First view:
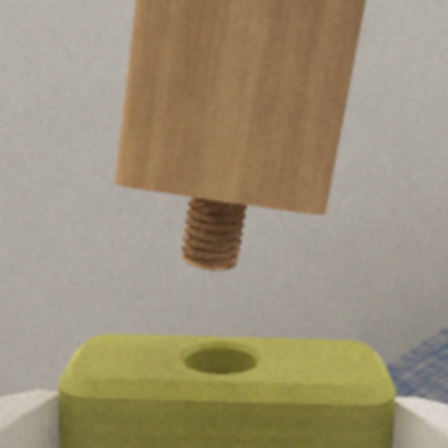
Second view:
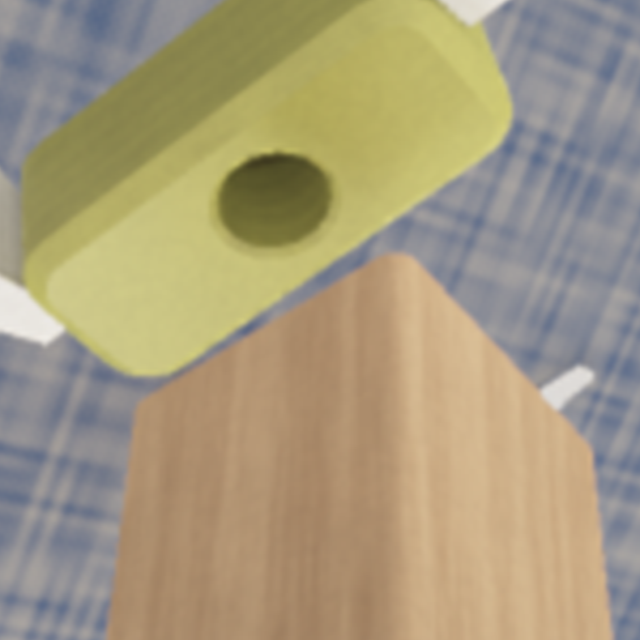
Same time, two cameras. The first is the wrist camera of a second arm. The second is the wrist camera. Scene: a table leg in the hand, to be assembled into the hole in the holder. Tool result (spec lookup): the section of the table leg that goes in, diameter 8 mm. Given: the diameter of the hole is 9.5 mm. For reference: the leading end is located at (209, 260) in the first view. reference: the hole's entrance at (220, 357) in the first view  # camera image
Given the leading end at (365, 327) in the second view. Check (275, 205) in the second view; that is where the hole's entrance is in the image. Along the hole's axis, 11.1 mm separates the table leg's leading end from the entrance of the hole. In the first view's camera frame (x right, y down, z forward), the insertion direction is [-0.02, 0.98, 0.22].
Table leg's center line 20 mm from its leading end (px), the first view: (231, 116)
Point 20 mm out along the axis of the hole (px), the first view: (223, 207)
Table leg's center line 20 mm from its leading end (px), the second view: (364, 508)
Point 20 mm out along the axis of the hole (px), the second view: (308, 365)
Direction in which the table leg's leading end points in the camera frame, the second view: [0.03, -0.69, 0.73]
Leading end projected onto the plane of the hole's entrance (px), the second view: (345, 242)
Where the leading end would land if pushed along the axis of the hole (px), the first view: (208, 337)

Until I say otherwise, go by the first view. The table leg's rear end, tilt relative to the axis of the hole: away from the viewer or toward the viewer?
Toward

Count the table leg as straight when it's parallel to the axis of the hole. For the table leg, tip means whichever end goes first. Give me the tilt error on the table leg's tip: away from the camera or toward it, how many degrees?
Away from the camera, 6°

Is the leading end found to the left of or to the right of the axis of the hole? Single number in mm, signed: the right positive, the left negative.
-1.7

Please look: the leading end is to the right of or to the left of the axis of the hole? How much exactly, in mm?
1.7 mm left

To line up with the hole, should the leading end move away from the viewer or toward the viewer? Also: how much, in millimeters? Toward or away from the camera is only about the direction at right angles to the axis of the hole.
7.0 mm toward

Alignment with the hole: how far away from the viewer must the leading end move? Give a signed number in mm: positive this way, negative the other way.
-7.0

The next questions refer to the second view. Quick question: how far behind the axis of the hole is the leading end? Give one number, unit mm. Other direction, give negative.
+5.3

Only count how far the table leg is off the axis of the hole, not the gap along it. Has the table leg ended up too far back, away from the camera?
Yes
